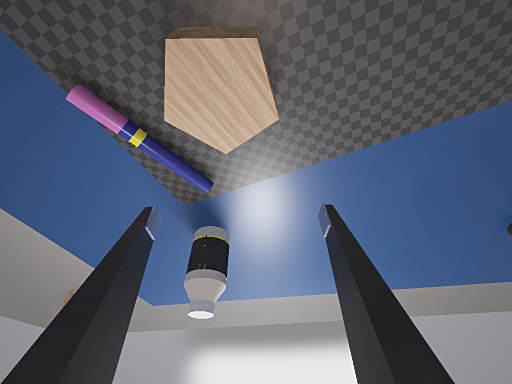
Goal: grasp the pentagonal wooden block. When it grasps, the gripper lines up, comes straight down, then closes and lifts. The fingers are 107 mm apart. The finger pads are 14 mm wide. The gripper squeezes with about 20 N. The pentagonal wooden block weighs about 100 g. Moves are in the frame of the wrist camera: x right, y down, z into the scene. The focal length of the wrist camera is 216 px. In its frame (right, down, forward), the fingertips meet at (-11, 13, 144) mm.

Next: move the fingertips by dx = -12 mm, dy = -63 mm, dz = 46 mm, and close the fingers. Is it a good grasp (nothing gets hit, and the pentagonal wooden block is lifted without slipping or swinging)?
No.

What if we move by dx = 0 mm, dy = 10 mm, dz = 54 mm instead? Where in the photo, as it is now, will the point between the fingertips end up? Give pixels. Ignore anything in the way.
(244, 216)

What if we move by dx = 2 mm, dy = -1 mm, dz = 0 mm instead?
(243, 208)

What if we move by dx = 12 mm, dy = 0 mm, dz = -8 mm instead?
(257, 211)

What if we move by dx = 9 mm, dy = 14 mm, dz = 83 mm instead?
(253, 216)

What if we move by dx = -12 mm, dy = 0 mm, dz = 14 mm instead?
(224, 209)

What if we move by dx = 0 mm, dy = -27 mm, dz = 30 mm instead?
(242, 173)

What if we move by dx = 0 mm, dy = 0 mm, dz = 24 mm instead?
(242, 207)

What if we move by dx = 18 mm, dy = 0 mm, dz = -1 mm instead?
(267, 210)
